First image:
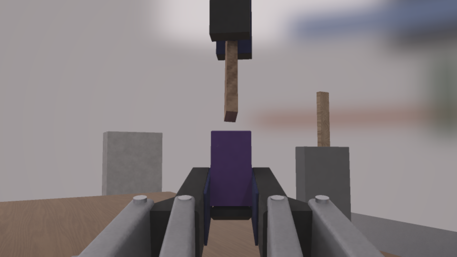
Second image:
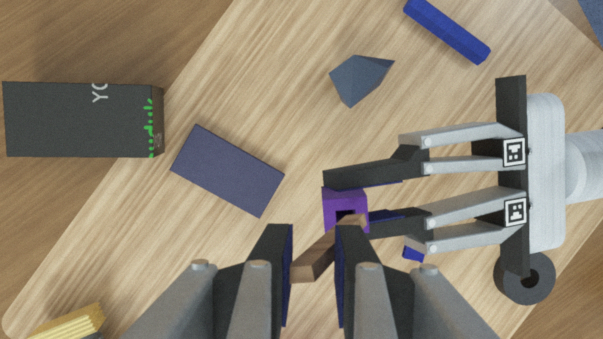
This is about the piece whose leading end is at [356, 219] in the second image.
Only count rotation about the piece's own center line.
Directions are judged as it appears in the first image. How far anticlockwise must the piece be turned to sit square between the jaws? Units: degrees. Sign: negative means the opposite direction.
13
